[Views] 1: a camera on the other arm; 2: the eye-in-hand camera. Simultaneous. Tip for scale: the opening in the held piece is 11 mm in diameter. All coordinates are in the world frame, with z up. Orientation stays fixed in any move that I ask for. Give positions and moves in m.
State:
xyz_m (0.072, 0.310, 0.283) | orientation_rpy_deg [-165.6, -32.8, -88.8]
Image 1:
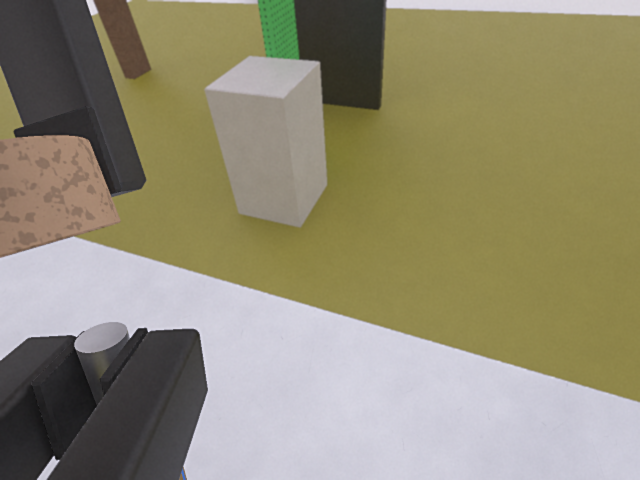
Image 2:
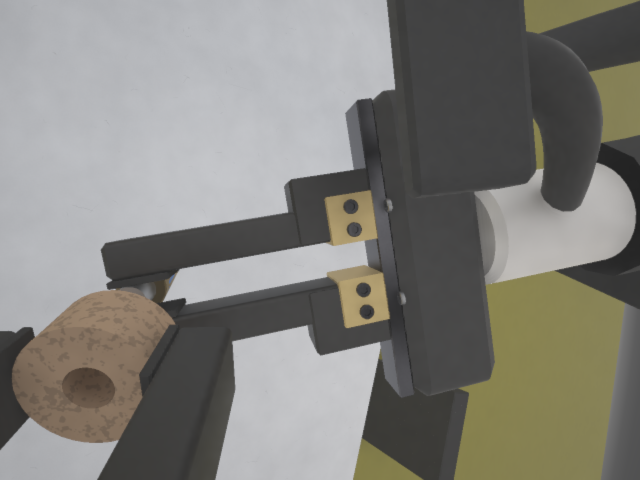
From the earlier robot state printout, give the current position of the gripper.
(0.072, 0.310, 0.283)
